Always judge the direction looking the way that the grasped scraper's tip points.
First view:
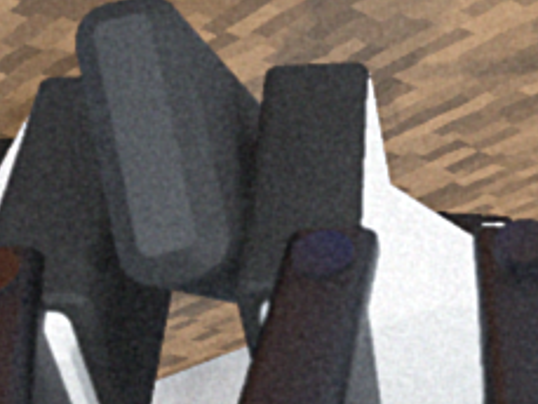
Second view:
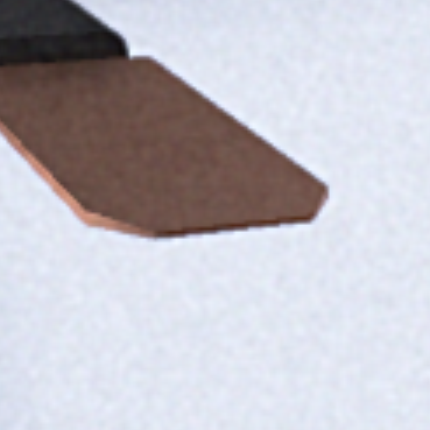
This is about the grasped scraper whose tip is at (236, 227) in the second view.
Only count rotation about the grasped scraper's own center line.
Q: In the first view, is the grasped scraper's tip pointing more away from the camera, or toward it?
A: Away

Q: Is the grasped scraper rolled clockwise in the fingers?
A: No

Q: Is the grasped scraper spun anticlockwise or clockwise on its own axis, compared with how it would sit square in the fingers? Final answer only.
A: Anticlockwise
